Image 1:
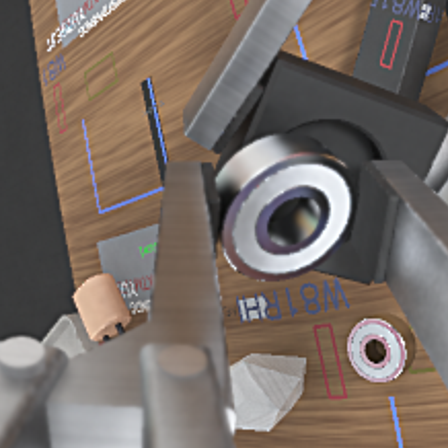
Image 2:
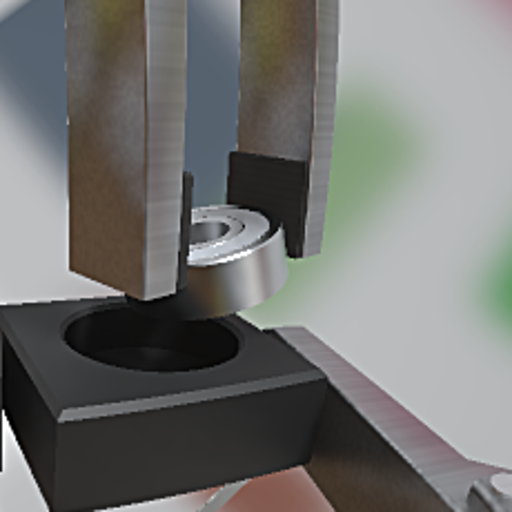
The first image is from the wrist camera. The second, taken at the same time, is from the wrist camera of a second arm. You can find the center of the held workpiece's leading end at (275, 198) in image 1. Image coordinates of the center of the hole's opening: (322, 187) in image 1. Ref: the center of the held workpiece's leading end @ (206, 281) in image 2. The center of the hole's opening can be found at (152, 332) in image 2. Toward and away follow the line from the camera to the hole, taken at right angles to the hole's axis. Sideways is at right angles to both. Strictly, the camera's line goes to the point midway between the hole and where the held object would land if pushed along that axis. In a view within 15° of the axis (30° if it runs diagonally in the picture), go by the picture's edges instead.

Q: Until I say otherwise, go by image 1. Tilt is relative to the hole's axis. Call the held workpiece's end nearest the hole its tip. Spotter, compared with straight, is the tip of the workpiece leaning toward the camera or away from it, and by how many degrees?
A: Toward the camera, 11°
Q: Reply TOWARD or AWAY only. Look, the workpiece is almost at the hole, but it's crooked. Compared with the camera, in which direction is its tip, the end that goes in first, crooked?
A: TOWARD
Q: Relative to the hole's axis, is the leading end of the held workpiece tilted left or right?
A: Left
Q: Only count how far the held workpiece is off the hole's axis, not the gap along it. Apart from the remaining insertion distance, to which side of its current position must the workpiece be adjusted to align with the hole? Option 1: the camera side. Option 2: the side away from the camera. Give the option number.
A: 2
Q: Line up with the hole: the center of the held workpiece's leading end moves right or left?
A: Right
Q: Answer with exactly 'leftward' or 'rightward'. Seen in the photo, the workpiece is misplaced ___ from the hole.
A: leftward
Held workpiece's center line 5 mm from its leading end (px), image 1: (285, 211)
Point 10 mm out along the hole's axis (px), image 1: (334, 208)
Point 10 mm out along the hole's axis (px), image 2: (156, 273)
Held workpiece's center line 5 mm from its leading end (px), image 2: (202, 254)
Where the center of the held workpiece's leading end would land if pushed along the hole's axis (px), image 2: (202, 319)
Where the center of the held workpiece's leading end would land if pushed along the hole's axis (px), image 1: (270, 184)
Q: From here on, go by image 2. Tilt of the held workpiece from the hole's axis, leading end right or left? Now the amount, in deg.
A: Right, 13°
